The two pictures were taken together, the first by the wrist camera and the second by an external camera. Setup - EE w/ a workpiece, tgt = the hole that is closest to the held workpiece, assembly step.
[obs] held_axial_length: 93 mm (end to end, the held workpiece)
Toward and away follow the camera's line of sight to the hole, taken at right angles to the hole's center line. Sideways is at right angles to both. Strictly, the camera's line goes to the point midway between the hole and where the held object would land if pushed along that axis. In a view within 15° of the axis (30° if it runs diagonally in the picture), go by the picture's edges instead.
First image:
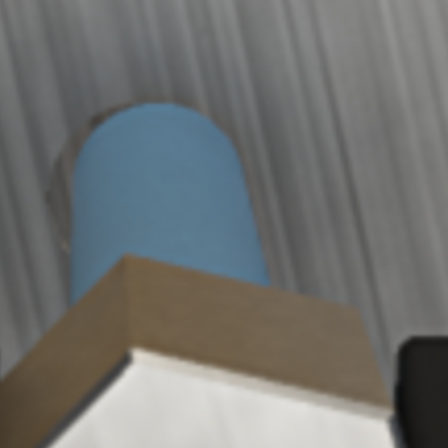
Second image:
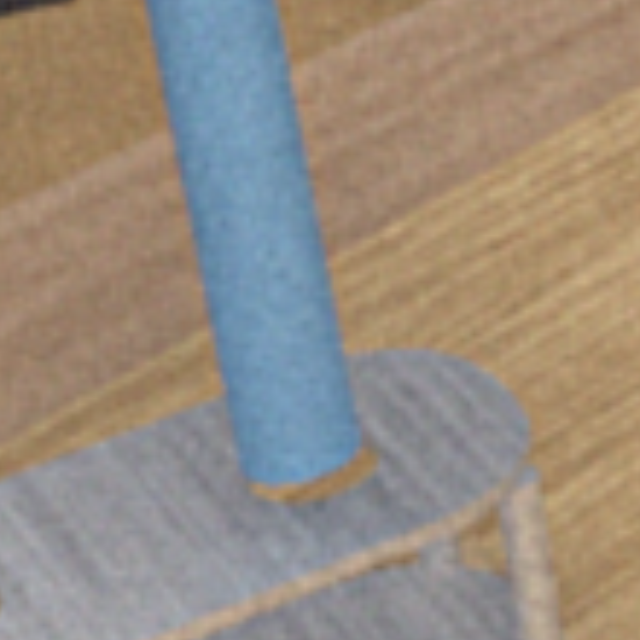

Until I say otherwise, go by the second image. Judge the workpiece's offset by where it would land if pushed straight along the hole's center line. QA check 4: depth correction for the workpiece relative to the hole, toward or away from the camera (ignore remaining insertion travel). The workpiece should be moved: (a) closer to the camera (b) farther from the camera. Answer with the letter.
b

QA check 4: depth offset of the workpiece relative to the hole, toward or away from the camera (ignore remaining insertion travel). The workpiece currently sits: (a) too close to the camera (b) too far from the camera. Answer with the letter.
a

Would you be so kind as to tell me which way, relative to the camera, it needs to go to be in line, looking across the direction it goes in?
Away from the camera

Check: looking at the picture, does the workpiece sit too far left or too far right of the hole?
Too far left

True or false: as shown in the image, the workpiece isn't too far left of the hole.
False

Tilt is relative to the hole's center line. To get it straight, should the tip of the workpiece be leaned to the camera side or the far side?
Lean it 5° to the far side.
